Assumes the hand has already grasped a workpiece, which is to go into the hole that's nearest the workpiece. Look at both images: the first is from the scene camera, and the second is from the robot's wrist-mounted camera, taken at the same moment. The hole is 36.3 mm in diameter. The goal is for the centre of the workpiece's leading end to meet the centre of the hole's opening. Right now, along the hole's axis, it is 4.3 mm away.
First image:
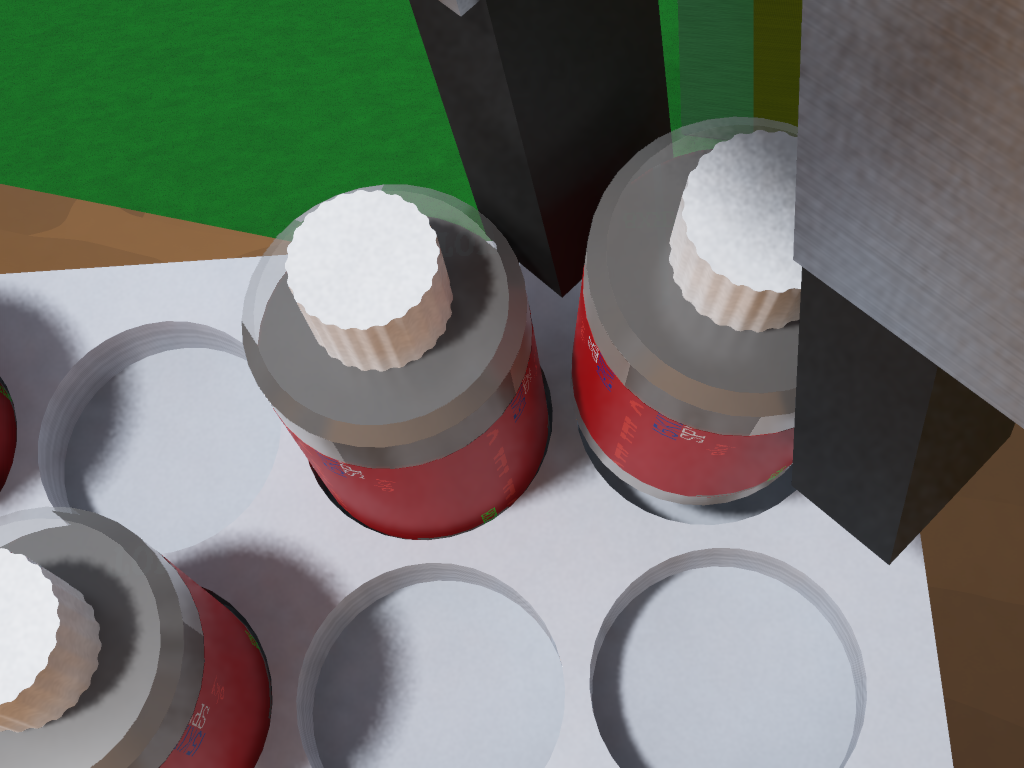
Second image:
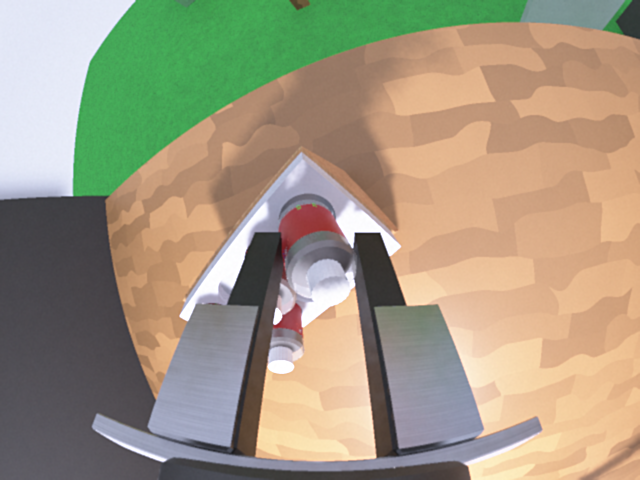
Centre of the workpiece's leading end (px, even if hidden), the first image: (693, 386)
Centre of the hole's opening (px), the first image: (702, 401)
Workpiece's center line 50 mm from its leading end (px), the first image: (751, 253)
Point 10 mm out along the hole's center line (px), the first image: (705, 375)
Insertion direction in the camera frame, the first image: [0.09, 0.37, 0.93]
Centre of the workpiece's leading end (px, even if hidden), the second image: (305, 224)
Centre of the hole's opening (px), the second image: (307, 220)
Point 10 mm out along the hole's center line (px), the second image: (308, 227)
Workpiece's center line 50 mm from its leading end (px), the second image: (324, 275)
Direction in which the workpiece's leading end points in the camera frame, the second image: [-0.23, -0.56, 0.79]
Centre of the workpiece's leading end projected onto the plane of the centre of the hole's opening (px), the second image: (305, 220)
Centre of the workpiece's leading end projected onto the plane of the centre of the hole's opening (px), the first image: (692, 397)

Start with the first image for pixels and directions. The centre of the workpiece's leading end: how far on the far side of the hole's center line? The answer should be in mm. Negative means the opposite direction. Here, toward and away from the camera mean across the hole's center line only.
0.5

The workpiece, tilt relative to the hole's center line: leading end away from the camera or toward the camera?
Away

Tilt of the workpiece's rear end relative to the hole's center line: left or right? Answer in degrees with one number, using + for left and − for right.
-6

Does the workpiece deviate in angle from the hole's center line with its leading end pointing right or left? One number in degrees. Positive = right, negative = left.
-6
